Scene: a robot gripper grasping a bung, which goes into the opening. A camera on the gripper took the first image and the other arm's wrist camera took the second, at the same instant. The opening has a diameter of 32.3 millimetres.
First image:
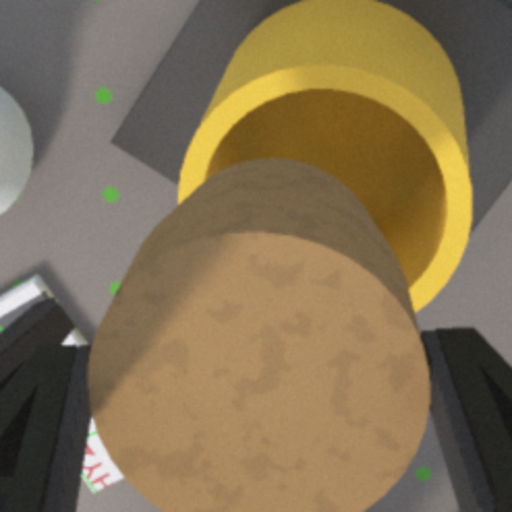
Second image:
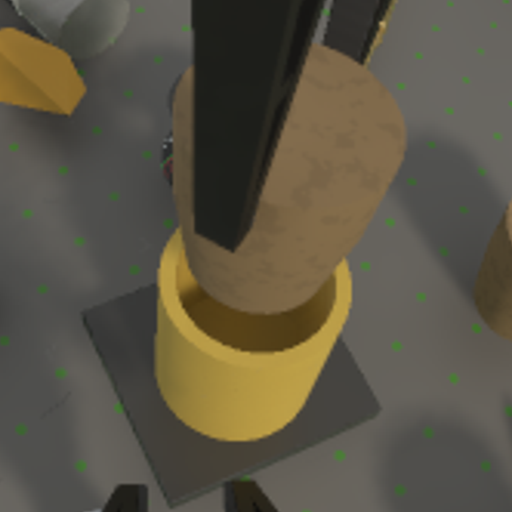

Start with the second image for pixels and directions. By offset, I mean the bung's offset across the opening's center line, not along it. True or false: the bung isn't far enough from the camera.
True

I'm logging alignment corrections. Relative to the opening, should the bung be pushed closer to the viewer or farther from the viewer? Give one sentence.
It should be pushed farther from the viewer.

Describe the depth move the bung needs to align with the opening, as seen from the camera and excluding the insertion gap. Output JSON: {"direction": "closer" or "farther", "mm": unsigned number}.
{"direction": "farther", "mm": 4.9}

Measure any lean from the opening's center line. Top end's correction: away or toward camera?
toward

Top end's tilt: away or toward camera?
away

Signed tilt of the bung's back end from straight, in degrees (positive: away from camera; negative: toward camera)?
+3°

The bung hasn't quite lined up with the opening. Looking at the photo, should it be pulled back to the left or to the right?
It should be pulled back to the right.
